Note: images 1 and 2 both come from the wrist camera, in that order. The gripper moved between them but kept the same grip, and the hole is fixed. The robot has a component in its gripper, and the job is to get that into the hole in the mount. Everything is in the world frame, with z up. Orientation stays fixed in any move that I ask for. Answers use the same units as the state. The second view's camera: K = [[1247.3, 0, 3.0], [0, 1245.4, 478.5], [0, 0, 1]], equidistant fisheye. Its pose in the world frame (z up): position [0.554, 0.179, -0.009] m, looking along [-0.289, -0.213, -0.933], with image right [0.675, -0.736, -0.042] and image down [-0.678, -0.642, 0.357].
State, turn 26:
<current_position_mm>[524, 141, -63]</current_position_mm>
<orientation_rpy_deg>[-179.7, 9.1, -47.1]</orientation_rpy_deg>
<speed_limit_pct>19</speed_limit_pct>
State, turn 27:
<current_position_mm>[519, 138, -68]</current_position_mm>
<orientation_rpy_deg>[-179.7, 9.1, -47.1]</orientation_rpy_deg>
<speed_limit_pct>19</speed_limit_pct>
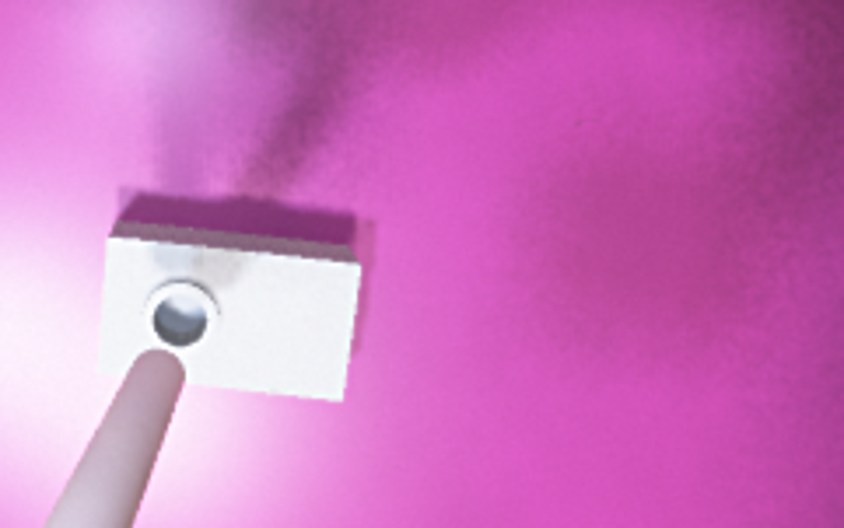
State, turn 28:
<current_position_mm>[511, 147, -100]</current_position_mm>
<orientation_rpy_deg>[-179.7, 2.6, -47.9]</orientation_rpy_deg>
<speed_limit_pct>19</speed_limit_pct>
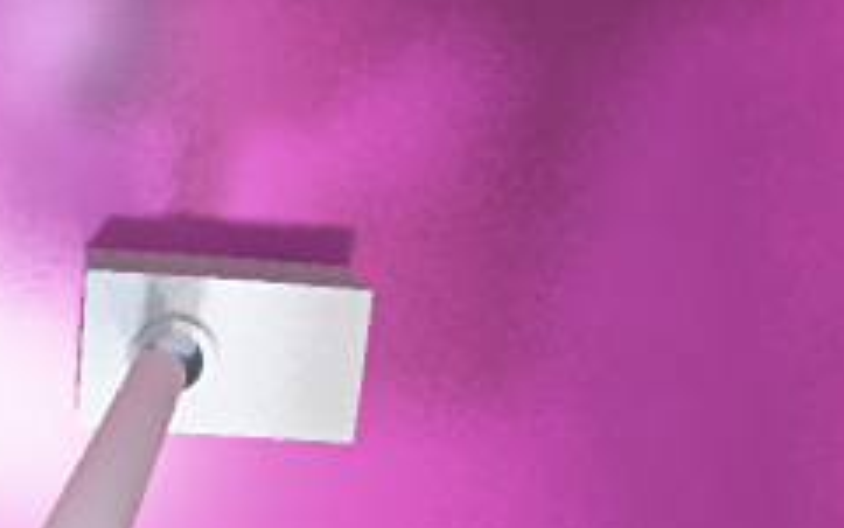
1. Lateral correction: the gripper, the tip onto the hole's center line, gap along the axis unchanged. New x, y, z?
[514, 145, -100]

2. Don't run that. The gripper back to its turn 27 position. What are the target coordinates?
[519, 138, -68]
